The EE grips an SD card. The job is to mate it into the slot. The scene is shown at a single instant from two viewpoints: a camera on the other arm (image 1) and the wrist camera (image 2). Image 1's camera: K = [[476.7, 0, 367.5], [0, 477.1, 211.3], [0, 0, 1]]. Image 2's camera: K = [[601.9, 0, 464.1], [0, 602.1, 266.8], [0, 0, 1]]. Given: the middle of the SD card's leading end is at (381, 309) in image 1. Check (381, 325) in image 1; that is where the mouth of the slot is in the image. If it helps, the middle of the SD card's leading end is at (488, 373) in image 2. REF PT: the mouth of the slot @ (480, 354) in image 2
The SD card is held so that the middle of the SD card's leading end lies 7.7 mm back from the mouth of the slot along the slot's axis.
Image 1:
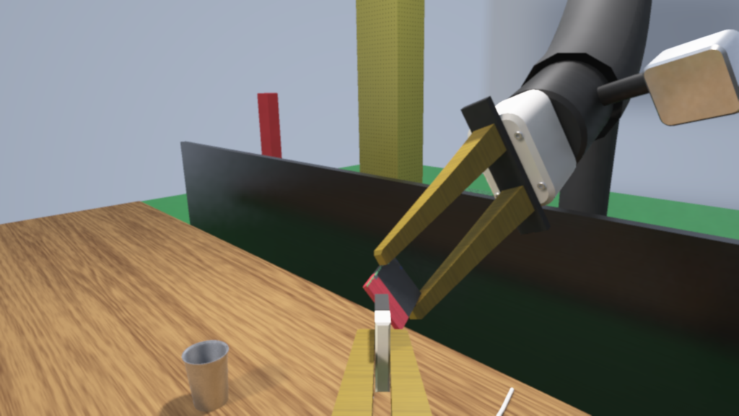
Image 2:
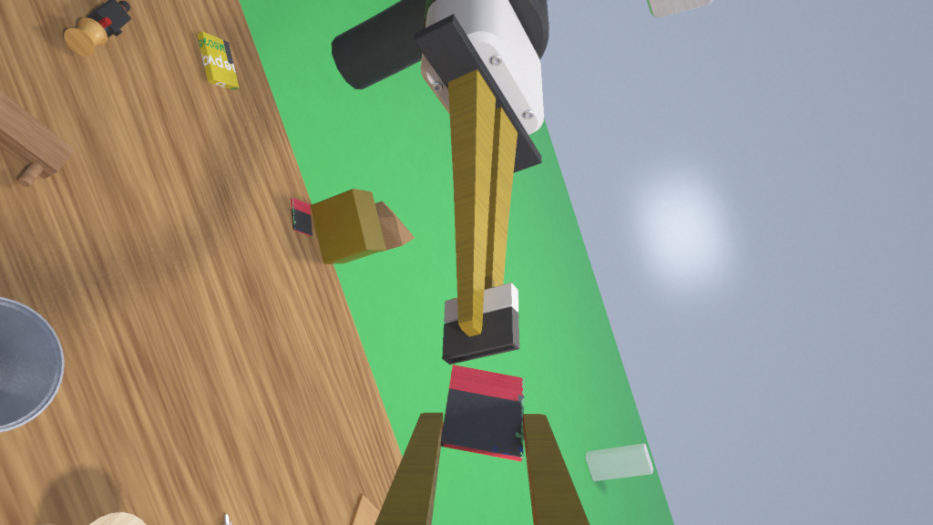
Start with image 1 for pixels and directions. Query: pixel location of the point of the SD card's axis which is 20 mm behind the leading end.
(396, 286)

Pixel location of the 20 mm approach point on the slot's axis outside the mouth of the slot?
(380, 303)

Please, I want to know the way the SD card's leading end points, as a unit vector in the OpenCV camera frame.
[-0.36, 0.34, -0.87]

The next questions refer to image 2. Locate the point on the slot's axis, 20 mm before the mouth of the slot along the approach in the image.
(479, 410)

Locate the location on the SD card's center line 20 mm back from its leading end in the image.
(484, 419)

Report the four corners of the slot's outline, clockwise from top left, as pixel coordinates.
(446, 359), (511, 345), (514, 348), (450, 362)

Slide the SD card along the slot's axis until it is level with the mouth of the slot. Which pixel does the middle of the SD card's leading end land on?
(488, 351)

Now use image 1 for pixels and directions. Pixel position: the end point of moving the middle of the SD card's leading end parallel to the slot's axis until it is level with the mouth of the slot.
(382, 318)

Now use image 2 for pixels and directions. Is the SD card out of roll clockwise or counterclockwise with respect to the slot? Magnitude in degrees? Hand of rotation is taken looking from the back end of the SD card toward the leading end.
clockwise, 37.8 deg

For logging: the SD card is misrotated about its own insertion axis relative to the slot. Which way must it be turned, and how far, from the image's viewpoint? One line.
counterclockwise 37.8 degrees

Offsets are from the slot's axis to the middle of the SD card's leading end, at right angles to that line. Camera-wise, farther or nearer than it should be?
Nearer

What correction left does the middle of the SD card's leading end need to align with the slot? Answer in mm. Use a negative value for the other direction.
3

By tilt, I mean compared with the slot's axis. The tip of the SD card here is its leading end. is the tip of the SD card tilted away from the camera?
yes

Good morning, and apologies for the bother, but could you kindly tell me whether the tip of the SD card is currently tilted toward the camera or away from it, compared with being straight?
Away

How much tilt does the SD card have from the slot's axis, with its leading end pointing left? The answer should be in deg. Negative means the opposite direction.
-3.6

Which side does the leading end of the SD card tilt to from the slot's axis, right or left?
right

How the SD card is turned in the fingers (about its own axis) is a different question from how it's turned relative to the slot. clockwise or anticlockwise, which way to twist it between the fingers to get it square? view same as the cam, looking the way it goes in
anticlockwise

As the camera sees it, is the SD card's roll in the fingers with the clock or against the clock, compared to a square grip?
with the clock

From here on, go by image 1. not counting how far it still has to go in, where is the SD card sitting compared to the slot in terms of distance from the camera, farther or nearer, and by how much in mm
nearer, 3 mm

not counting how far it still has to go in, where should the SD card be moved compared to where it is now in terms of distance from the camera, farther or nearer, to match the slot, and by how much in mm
farther, 3 mm

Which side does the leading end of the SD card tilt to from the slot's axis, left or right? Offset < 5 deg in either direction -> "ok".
left
